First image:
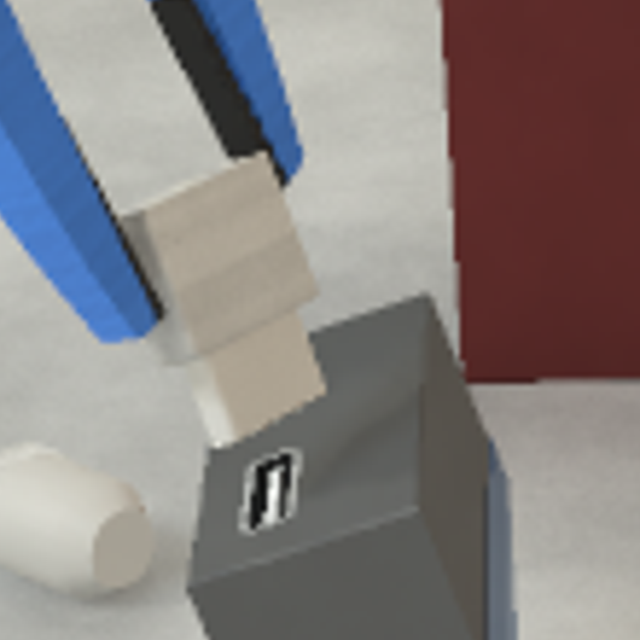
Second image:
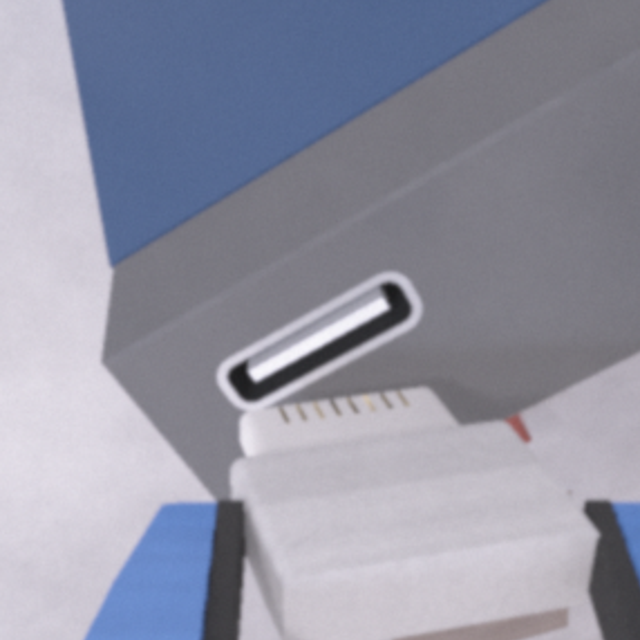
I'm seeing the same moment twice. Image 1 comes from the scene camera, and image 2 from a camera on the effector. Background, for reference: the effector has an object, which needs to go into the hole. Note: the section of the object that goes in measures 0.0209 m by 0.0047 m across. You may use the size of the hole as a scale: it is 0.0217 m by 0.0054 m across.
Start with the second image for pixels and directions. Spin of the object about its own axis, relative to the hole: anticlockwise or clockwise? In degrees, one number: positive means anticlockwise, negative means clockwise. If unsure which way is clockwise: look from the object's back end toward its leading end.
-30
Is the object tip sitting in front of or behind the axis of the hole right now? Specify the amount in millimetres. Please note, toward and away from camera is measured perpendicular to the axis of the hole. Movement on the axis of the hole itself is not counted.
4 mm behind
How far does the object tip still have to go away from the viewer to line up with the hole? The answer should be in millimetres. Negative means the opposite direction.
-4
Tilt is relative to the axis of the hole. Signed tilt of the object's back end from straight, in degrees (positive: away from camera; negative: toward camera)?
-5°
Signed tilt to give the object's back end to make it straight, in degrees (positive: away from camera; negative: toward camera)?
+5°
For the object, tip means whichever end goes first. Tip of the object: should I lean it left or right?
Right.
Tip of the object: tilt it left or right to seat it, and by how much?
Right by 12°
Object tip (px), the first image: (271, 420)
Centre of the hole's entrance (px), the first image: (270, 490)
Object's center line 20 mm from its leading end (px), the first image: (217, 272)
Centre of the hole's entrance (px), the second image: (318, 344)
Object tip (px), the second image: (338, 418)
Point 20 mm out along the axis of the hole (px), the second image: (333, 452)
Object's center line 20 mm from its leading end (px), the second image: (398, 517)
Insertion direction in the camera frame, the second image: [-0.07, -0.67, 0.74]
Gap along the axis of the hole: 9 mm
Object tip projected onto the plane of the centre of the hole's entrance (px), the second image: (330, 371)
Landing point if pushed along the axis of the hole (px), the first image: (297, 483)
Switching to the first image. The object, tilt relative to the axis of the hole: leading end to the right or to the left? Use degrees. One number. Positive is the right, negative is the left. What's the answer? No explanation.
-2
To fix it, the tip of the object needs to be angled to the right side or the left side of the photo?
It needs to be angled to the right side.
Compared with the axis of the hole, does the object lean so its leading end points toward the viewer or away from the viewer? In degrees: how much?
12° toward
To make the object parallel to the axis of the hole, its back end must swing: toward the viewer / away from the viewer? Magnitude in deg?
12° toward
